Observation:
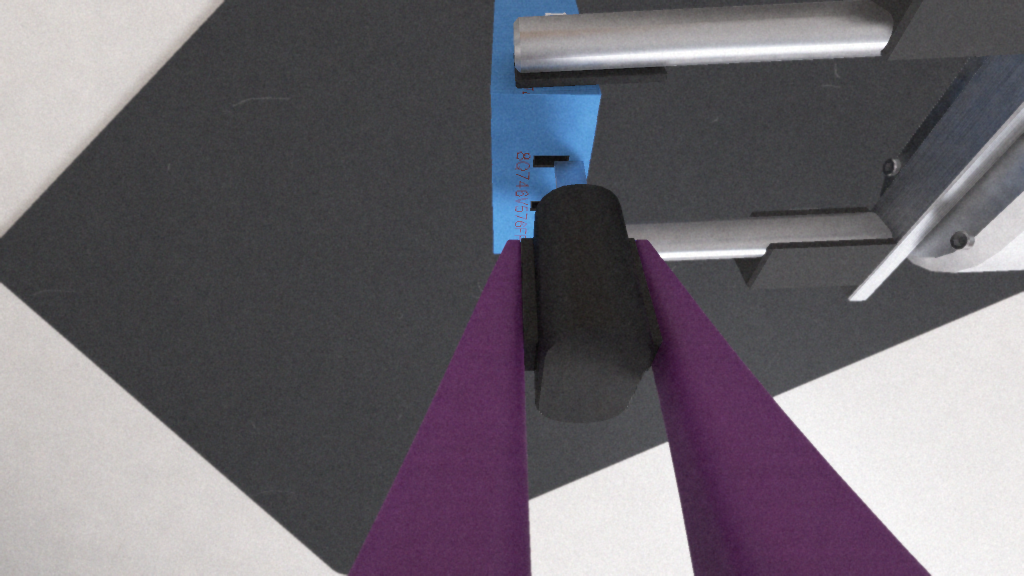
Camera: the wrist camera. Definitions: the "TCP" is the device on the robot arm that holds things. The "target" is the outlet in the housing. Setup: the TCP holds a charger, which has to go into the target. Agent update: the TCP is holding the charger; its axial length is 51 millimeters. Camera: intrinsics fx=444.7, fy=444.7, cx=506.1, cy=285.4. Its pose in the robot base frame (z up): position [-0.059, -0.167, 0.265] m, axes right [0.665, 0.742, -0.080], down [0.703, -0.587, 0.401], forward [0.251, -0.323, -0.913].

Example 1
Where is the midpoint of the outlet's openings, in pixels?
[548, 184]

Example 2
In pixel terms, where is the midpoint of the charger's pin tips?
[565, 186]

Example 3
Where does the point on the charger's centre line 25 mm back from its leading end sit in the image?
[575, 265]

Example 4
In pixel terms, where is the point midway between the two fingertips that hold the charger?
[574, 253]

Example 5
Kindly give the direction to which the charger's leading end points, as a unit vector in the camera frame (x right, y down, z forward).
[0.01, -0.76, 0.64]

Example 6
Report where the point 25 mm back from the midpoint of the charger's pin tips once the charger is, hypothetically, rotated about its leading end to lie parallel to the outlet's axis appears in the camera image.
[576, 265]

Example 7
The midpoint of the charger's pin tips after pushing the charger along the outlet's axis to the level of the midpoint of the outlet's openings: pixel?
[565, 185]

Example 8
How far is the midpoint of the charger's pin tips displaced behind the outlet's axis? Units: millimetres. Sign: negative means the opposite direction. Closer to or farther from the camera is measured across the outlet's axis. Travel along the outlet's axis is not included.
1.0

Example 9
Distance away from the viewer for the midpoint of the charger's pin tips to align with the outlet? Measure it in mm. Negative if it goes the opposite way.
-1.0

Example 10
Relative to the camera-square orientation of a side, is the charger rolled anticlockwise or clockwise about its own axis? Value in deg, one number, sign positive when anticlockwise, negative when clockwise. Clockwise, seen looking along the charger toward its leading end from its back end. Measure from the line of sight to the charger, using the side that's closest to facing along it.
-11

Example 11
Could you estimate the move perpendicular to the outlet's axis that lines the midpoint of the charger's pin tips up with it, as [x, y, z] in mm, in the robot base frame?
[-2.8, -2.8, 0.4]

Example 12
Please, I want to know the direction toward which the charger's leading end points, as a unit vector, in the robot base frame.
[-0.37, 0.25, -0.90]

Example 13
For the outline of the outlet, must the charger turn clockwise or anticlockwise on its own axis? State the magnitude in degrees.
0°

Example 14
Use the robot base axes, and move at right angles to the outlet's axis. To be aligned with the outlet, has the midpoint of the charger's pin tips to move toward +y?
no

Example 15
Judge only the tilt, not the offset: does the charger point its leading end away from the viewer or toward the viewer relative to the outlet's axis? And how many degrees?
0°

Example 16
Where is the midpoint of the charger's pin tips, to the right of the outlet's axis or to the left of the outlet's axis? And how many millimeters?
3.9 mm right

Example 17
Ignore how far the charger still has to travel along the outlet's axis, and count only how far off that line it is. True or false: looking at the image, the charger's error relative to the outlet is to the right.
True

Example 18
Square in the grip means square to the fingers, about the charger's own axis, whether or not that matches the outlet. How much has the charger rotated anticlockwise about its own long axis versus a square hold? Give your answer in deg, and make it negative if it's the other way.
0
